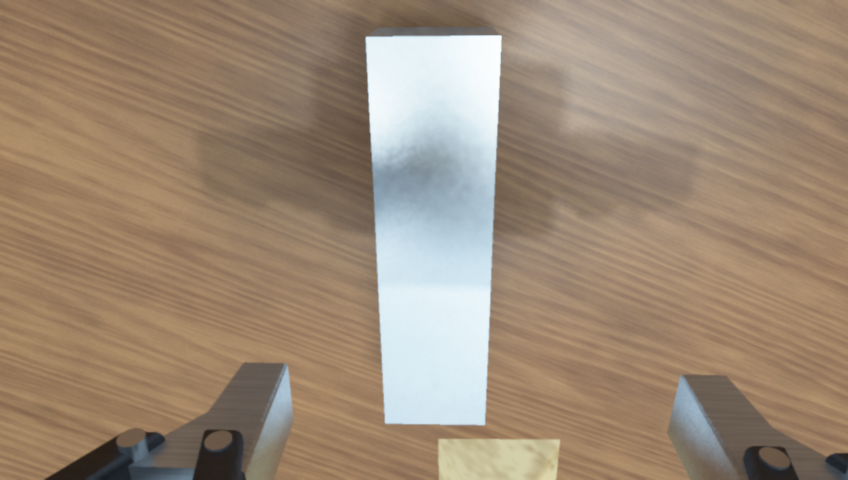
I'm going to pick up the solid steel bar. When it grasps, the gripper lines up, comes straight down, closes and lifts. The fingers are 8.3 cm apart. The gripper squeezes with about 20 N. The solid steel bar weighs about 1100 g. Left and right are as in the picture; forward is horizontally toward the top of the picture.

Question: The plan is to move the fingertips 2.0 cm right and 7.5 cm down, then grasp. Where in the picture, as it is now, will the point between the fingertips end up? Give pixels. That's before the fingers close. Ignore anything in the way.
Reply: (528, 251)

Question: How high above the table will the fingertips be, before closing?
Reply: 1.4 cm

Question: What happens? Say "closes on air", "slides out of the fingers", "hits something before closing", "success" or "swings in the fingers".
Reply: hits something before closing
